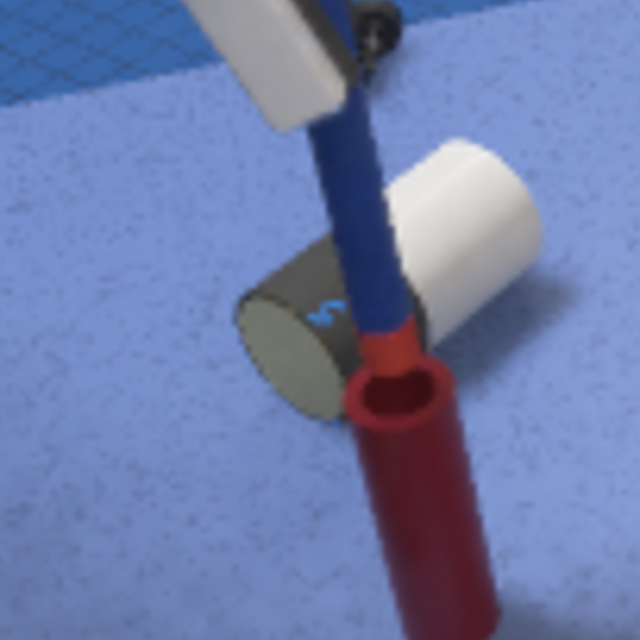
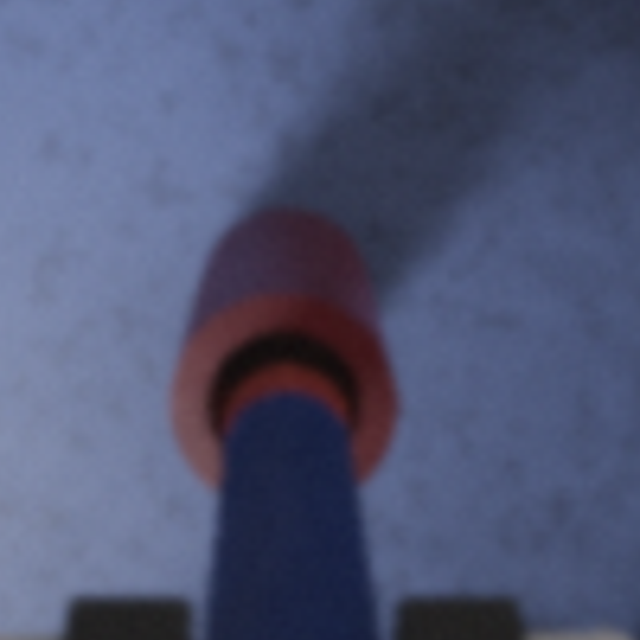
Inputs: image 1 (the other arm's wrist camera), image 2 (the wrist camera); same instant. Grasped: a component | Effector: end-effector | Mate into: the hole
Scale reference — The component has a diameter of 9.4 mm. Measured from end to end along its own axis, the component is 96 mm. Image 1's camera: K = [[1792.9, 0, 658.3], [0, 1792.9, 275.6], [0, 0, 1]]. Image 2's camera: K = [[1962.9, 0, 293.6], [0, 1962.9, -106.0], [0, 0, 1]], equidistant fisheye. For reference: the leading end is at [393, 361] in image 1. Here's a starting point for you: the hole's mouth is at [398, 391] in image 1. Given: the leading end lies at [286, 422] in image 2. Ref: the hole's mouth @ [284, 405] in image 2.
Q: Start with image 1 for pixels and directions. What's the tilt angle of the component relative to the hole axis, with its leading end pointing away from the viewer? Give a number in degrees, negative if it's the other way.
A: +0.3

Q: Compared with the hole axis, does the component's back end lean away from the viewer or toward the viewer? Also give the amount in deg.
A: Toward, 0.3 degrees

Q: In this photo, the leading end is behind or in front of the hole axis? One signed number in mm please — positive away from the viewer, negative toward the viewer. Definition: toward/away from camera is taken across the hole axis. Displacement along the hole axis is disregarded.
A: -0.2
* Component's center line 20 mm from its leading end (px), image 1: [371, 265]
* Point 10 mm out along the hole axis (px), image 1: [388, 345]
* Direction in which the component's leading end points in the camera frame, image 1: [0.08, 0.77, 0.63]
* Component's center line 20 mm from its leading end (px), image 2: [288, 489]
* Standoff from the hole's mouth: 6.7 mm
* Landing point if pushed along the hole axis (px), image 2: [286, 403]
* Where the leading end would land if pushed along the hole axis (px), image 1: [400, 391]
